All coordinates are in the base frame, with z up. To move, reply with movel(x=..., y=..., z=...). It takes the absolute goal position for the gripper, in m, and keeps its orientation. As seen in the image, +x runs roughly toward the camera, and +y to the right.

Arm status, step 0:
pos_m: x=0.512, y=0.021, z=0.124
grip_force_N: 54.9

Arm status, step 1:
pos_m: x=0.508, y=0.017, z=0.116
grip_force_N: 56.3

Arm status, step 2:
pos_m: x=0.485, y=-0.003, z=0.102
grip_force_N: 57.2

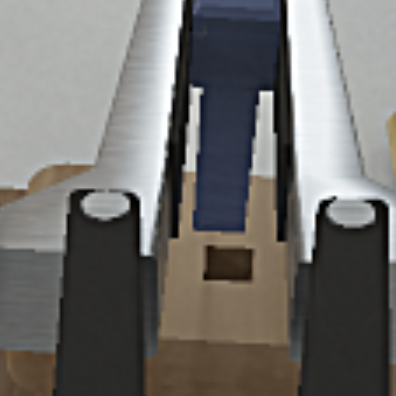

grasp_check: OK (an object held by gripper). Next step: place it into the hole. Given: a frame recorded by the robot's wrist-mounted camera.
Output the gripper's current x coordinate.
0.485 m

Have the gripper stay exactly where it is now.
movel(x=0.485, y=-0.003, z=0.102)

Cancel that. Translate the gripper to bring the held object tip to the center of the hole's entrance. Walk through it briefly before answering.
Now at x=0.485, y=-0.003, z=0.102
Move by x=-0.006, y=0.002, z=-0.016
x: 0.485 - 0.006 = 0.479
y: -0.003 + 0.002 = -0.001
z: 0.102 - 0.016 = 0.086
=> movel(x=0.479, y=-0.001, z=0.086)
